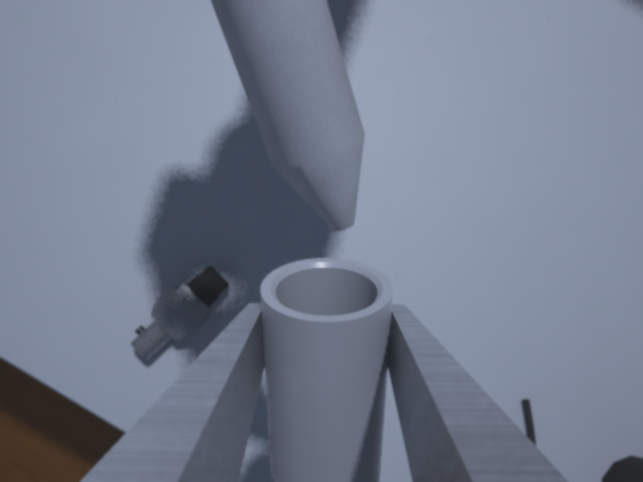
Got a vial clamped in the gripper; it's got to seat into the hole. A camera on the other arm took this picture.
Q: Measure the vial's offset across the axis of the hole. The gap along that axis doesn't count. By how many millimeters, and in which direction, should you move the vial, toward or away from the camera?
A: 15 mm toward the camera
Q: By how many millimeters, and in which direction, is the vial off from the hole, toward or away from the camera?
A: 15 mm away from the camera
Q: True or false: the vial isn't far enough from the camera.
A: False
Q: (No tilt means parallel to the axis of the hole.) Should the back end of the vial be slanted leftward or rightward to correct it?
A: It should be slanted rightward.
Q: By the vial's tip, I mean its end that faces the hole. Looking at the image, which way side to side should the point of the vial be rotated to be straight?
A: Left
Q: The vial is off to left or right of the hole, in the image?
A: Right
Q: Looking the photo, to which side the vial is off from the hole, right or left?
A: Right
